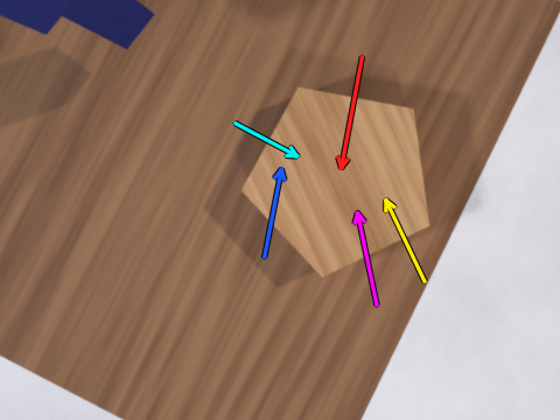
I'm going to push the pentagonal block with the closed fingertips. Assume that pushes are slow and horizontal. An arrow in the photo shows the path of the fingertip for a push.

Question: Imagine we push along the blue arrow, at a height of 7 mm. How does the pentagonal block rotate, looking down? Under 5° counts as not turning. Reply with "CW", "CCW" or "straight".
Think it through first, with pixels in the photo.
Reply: The push goes from [264, 257] to [281, 169].
In the photo, it goes mostly up.
The center of mass is at [341, 176].
The push's line passes left of the center of mass.
Pushing up, left of the center of mass, turns it clockwise.
Answer: CW
